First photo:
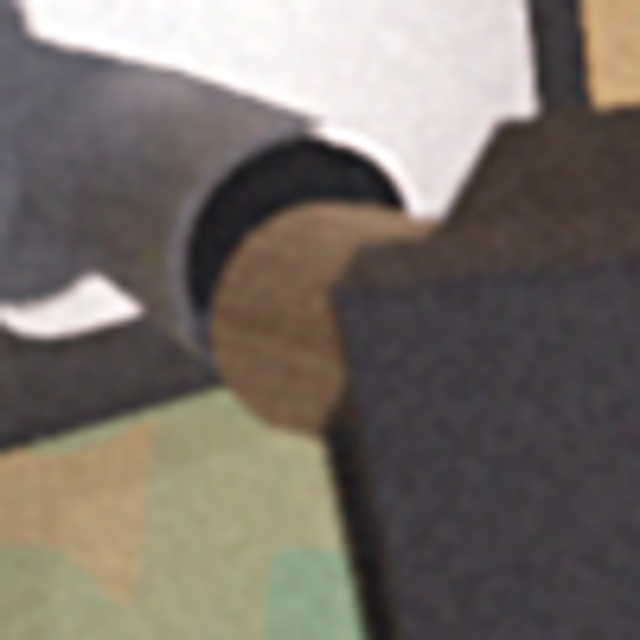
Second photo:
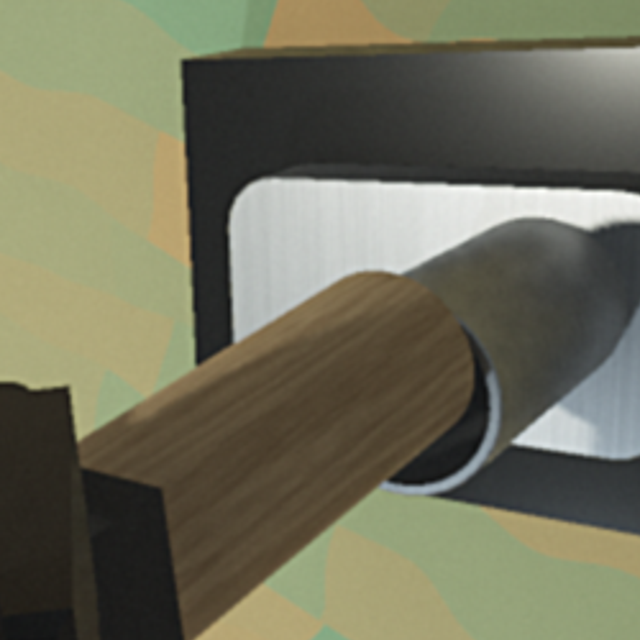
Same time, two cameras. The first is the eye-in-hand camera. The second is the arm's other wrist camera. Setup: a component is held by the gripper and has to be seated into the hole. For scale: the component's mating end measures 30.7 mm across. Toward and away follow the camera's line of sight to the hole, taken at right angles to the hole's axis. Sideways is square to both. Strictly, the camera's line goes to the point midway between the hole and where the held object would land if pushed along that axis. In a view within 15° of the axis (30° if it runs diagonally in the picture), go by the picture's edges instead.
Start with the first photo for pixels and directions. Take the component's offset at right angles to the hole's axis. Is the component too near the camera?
No

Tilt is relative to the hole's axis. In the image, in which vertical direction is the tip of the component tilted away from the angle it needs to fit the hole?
Down

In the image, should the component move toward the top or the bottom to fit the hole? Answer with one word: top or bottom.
top

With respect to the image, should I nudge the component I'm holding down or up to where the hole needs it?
up

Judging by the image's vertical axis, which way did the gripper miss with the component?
Down
